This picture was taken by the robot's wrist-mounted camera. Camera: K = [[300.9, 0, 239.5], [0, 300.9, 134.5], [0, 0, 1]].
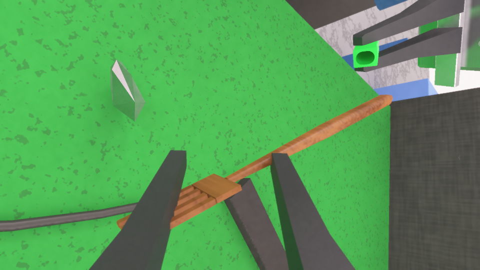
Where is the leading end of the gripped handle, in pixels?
(388,97)
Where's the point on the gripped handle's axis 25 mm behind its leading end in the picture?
(361,111)
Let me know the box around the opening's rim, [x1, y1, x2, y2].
[355, 50, 374, 64]
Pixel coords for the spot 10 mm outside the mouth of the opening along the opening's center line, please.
(363,62)
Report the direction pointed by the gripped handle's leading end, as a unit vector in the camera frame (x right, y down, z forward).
[0.79, -0.34, 0.50]
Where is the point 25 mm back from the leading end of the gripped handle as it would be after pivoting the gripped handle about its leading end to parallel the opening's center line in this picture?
(388,115)
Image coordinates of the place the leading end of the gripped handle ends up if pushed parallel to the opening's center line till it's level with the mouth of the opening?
(388,96)
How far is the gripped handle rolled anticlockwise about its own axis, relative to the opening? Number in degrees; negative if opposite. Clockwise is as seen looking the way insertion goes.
5.7
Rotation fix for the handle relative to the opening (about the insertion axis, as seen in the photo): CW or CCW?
CW
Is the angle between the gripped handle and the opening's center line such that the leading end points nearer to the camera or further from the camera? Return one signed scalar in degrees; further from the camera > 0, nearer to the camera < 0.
-0.6
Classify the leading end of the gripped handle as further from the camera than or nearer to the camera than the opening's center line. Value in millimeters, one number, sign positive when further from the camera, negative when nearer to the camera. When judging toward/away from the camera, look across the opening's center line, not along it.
21.1
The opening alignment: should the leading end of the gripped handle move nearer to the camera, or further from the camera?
nearer
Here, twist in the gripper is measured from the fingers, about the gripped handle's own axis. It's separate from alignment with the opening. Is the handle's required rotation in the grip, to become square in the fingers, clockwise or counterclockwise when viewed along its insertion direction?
Clockwise
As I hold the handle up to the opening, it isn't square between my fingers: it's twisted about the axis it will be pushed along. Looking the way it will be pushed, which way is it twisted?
Counterclockwise
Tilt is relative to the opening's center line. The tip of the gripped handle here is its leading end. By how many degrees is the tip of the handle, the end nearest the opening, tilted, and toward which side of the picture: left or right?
29.7° to the right
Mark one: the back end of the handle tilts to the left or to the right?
left
